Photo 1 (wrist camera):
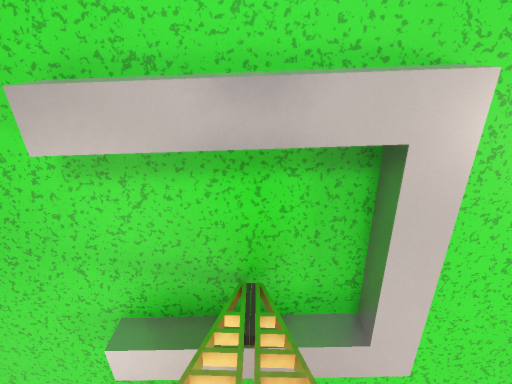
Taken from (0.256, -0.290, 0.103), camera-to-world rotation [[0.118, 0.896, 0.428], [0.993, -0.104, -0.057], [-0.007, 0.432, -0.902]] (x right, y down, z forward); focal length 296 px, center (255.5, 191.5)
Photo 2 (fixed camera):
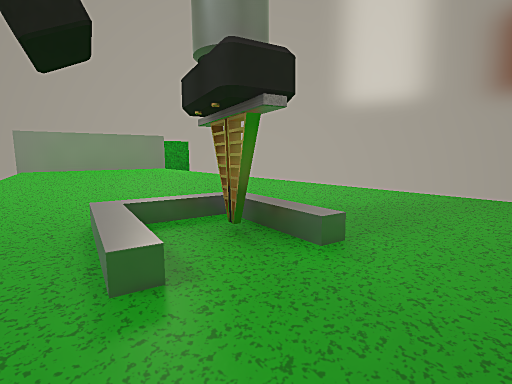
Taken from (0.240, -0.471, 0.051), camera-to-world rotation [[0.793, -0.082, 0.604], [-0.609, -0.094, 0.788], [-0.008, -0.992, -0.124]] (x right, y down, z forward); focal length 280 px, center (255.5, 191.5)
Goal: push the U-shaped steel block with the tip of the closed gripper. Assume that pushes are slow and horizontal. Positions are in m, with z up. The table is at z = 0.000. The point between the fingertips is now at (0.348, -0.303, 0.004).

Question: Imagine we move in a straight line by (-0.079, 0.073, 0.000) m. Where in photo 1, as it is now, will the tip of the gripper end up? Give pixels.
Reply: (453, 72)

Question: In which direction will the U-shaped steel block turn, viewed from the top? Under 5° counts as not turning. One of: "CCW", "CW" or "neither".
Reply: neither

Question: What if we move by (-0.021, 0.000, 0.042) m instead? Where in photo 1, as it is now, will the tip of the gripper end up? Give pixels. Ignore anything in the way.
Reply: (237, 339)
